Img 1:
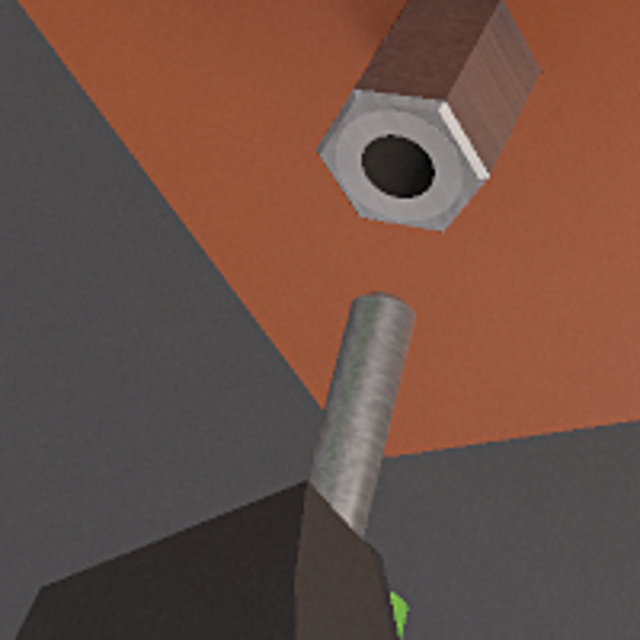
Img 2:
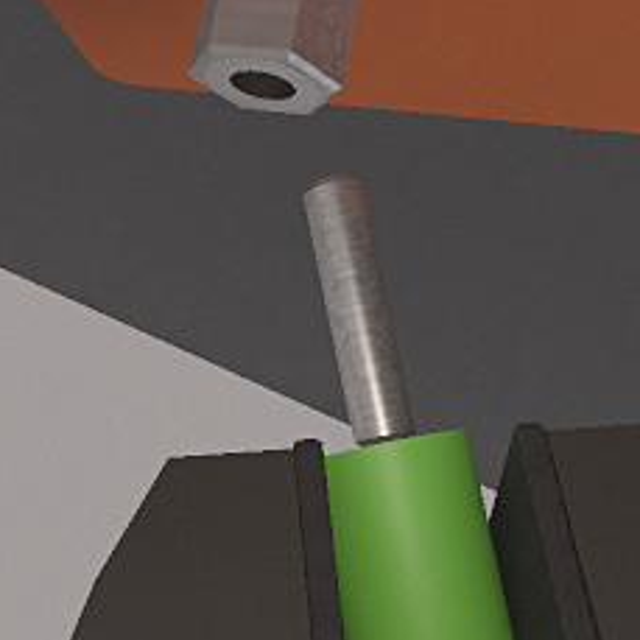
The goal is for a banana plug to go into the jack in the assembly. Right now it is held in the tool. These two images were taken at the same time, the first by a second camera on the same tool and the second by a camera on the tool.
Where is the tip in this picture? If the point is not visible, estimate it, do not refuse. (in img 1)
[385, 302]

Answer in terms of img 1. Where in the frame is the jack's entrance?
[397, 166]

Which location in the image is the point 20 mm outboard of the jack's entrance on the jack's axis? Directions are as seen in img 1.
[268, 399]

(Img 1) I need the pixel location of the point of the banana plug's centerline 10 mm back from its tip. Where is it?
[347, 455]

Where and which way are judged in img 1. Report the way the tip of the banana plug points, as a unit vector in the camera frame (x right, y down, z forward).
[0.27, -0.93, 0.27]

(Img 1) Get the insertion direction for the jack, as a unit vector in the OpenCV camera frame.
[0.43, -0.72, 0.54]

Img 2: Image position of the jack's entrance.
[262, 85]

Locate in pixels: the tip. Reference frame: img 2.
[330, 182]

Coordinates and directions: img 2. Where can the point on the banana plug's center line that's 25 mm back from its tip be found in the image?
[409, 553]

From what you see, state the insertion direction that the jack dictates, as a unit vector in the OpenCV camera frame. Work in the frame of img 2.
[0.18, -0.97, 0.19]

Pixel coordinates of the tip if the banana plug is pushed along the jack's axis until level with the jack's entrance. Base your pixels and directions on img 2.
[344, 104]

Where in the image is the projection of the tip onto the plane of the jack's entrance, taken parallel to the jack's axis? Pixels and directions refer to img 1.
[415, 243]

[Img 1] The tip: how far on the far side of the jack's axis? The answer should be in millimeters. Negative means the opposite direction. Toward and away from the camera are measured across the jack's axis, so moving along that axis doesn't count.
4.8

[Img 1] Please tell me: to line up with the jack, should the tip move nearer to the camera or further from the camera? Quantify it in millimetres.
nearer, 4.8 mm

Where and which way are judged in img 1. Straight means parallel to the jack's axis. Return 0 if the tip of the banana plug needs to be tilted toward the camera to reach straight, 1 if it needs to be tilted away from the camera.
1

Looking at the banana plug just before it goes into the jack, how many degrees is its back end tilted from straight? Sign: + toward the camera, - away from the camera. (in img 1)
-18°

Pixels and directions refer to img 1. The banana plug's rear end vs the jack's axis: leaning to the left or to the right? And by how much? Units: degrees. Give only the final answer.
right, 13°

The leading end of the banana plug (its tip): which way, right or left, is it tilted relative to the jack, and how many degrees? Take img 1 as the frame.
Left, 13°
